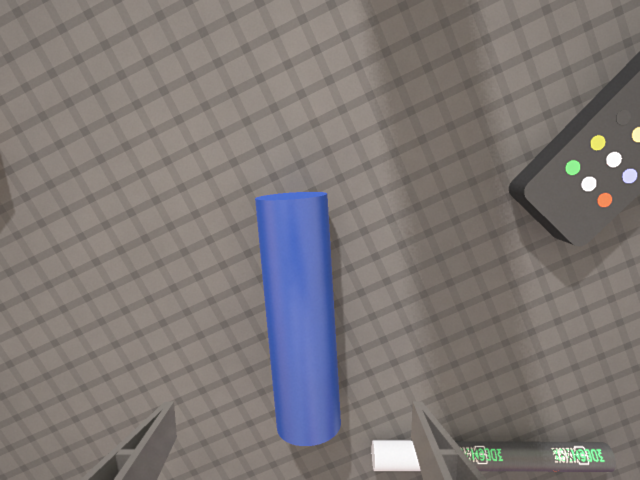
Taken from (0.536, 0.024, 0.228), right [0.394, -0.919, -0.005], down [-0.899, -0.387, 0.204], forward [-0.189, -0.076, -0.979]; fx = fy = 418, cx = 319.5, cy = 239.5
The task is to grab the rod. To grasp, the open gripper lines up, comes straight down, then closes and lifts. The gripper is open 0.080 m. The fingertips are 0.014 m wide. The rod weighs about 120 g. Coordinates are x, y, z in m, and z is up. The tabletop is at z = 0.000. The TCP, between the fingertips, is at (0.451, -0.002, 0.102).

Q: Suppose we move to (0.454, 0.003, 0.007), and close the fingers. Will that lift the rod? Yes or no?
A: Yes

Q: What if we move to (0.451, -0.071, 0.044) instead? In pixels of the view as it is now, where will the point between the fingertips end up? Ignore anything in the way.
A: (432, 395)

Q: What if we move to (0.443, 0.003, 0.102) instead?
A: (269, 433)

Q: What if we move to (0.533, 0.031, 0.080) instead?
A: (299, 151)

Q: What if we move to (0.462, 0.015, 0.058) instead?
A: (273, 320)

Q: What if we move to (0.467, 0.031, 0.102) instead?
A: (218, 341)

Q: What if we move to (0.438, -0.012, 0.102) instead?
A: (304, 459)
